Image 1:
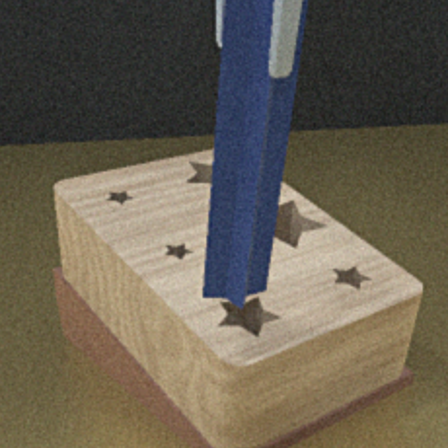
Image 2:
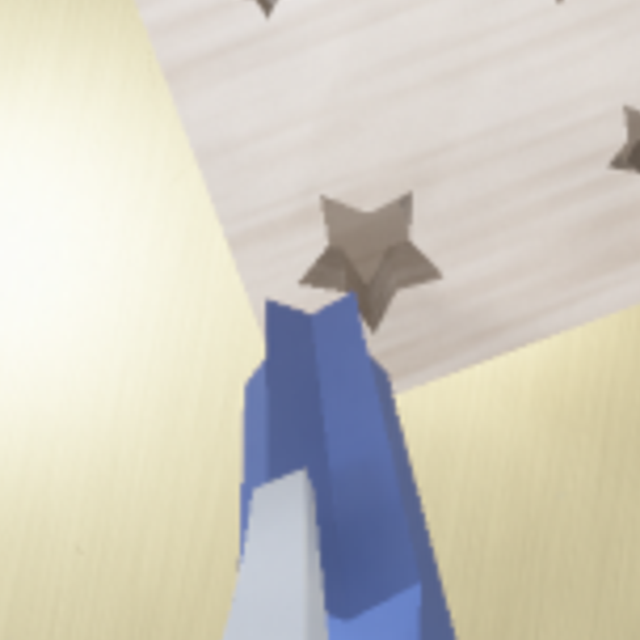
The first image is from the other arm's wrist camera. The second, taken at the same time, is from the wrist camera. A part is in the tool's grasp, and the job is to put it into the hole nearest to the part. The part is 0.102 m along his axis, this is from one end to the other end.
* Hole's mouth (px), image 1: (247, 315)
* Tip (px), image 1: (231, 288)
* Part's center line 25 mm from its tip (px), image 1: (238, 226)
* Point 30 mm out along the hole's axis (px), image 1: (252, 248)
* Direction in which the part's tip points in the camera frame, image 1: [-0.18, 0.77, 0.61]
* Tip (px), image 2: (314, 355)
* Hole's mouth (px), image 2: (370, 256)
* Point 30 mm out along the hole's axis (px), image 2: (377, 301)
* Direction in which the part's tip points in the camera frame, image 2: [-0.02, -0.02, 1.00]
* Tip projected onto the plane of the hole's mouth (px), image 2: (314, 319)
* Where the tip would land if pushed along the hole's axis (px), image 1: (228, 335)

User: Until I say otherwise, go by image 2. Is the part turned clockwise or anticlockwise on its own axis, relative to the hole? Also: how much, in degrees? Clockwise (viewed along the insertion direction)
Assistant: 2° anticlockwise

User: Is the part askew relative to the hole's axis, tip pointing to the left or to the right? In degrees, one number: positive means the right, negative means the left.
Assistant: -2

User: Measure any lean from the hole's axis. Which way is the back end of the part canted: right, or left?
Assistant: It's canted right.

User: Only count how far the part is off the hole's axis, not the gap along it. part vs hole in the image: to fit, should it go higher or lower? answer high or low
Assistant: high

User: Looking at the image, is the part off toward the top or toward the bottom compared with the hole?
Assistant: It's off toward the bottom of the image.

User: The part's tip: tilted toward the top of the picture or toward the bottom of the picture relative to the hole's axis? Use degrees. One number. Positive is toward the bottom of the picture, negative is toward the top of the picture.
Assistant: -1
